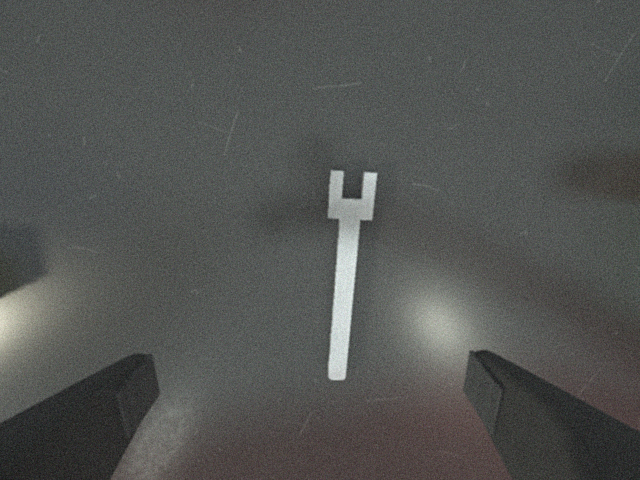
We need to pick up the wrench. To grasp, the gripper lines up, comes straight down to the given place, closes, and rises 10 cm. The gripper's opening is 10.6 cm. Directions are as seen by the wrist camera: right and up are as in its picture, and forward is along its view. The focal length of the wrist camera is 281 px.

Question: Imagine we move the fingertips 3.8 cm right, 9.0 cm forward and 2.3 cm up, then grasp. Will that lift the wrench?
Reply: No

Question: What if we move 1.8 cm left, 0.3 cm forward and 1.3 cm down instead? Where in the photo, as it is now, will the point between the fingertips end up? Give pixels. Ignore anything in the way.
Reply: (262, 405)

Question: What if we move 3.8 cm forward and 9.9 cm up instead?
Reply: (314, 127)
